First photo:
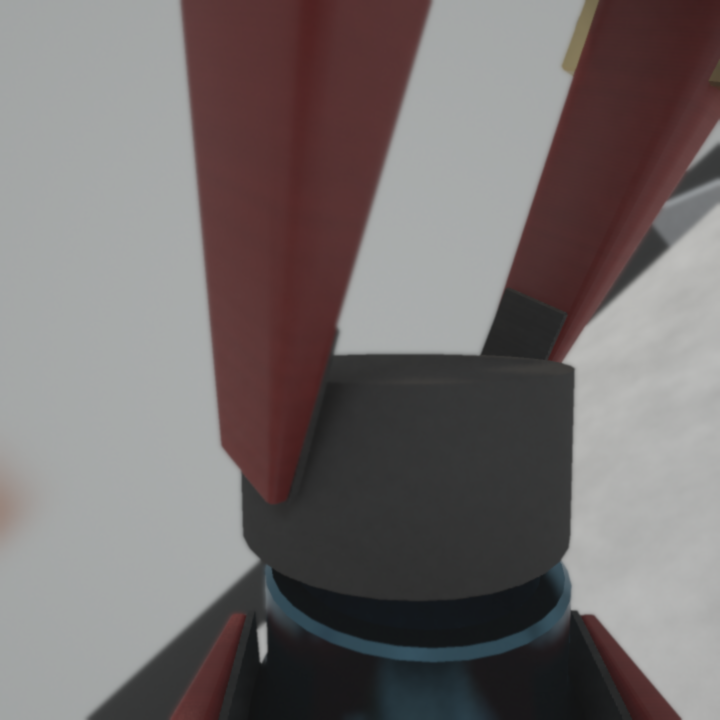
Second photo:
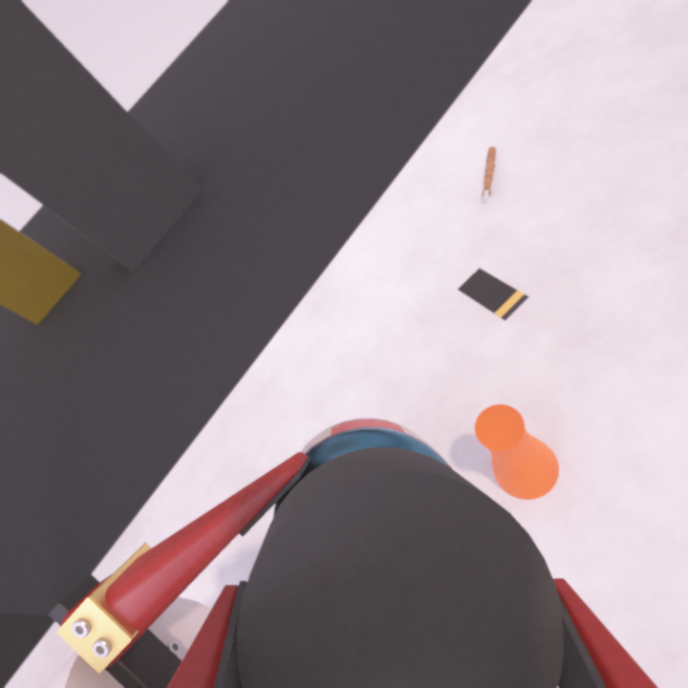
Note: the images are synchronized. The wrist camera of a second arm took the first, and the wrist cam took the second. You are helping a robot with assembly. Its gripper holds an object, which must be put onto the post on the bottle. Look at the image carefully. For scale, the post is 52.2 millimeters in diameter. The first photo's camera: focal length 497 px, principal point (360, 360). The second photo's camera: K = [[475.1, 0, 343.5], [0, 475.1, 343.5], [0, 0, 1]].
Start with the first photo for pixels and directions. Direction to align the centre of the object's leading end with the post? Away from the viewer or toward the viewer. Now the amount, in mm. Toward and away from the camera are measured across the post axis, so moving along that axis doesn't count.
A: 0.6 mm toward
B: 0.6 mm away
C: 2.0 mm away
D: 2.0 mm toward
D

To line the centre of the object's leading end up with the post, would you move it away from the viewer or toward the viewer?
Toward

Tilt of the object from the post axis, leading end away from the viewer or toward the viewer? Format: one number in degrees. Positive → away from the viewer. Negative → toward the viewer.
-2

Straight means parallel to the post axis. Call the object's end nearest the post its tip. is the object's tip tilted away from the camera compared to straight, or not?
no

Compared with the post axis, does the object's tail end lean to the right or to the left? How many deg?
0°
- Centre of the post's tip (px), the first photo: (413, 551)
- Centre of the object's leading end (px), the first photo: (401, 514)
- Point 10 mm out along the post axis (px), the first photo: (413, 497)
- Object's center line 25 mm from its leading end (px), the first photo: (401, 377)
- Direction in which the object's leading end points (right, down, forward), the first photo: [0.01, 1.00, 0.08]
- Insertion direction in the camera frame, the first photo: [0.00, 0.99, 0.11]
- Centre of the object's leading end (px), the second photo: (383, 571)
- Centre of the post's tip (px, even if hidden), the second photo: (381, 573)
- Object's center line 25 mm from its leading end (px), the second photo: (399, 629)
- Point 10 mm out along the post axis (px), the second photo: (385, 593)
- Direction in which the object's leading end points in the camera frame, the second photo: [-0.03, 0.07, 1.00]
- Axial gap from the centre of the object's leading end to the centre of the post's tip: 5.9 mm
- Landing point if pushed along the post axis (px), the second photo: (381, 561)
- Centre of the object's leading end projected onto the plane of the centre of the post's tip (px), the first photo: (401, 545)

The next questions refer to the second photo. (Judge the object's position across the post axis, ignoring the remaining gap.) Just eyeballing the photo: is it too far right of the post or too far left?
It's too far right.

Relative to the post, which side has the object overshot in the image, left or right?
Right
